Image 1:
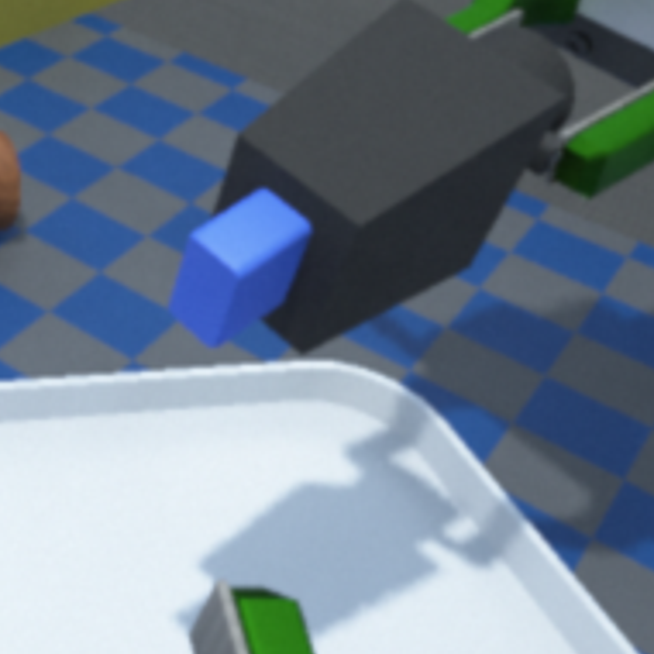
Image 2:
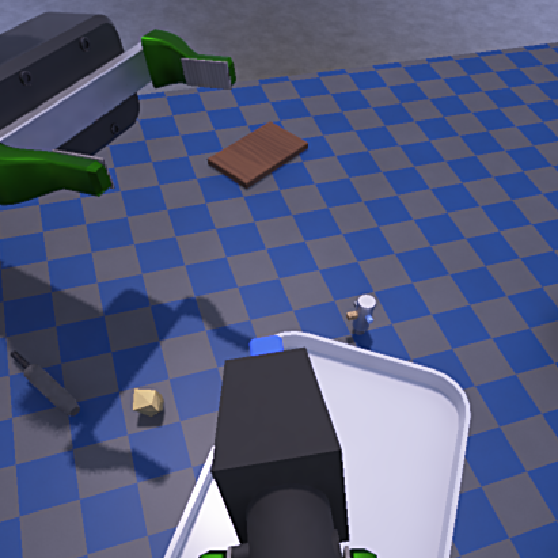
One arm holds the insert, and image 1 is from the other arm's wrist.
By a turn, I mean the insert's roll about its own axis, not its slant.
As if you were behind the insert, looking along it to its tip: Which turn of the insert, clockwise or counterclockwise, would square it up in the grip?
Clockwise
